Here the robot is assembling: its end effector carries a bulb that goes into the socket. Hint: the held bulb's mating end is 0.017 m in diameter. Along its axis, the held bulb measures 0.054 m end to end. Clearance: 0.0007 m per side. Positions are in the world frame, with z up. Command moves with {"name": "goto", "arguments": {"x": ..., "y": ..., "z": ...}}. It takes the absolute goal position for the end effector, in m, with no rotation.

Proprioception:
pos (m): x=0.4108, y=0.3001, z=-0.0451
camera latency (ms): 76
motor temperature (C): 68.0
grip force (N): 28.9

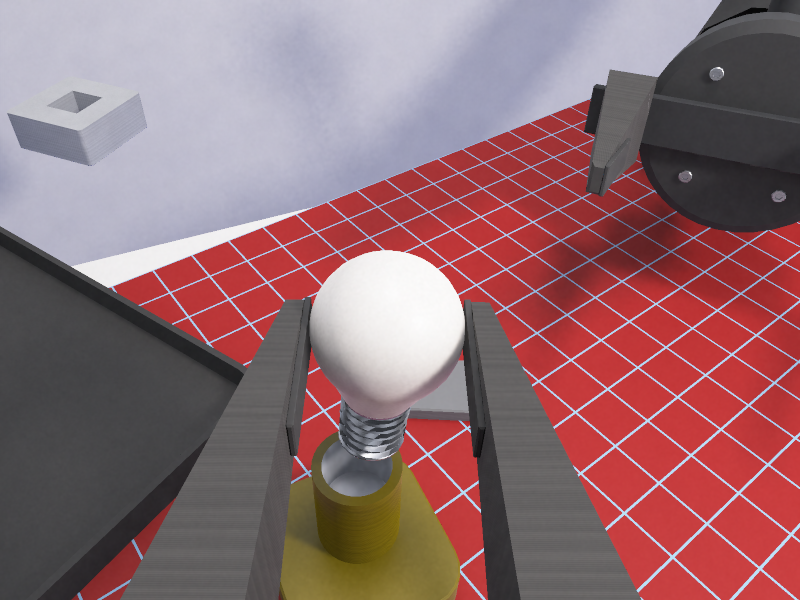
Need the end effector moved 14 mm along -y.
{"name": "goto", "arguments": {"x": 0.4108, "y": 0.2861, "z": -0.0451}}

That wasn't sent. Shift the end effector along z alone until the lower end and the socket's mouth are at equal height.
{"name": "goto", "arguments": {"x": 0.4108, "y": 0.3001, "z": -0.0547}}
